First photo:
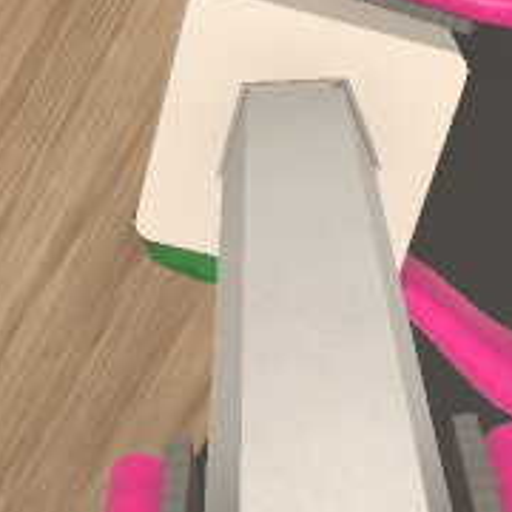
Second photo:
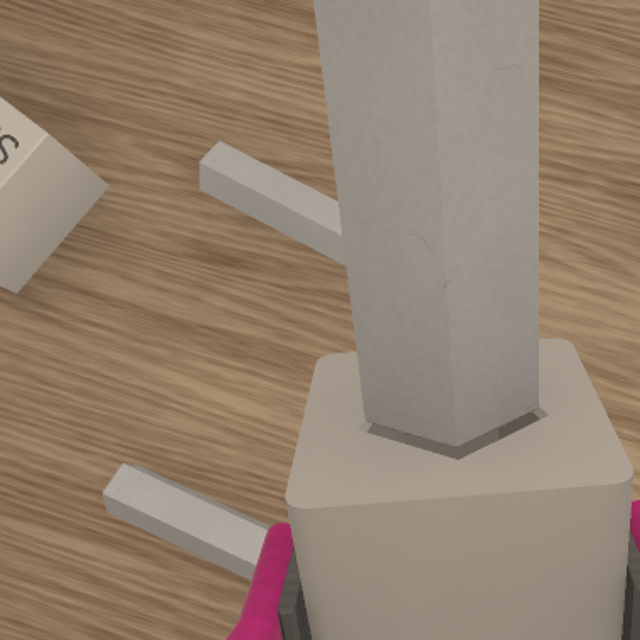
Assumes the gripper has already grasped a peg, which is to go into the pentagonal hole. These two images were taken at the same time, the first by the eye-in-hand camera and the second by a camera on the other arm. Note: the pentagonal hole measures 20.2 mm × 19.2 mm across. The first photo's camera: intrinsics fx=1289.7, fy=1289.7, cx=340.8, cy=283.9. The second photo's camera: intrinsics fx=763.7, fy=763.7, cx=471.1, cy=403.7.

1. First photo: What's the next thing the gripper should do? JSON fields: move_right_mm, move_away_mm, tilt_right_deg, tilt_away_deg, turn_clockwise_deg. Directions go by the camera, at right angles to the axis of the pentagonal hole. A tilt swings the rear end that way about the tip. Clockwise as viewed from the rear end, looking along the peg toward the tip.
{"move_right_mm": 0.1, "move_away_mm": -0.1, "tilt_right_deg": 0, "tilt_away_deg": 0, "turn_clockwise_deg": 0}
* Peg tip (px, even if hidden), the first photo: x=297, y=150
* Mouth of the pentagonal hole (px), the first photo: x=298, y=149
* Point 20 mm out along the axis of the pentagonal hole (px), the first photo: x=303, y=211
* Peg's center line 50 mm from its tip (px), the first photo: x=314, y=339
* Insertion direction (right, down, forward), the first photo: [-0.06, -0.45, 0.89]
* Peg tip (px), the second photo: x=451, y=406
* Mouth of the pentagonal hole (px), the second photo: x=452, y=407
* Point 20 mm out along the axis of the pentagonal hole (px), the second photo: x=442, y=241
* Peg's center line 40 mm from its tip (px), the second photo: x=428, y=28
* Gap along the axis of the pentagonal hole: 0.2 mm
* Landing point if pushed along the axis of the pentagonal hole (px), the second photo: x=451, y=407
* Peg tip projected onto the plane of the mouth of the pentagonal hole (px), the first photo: x=297, y=149
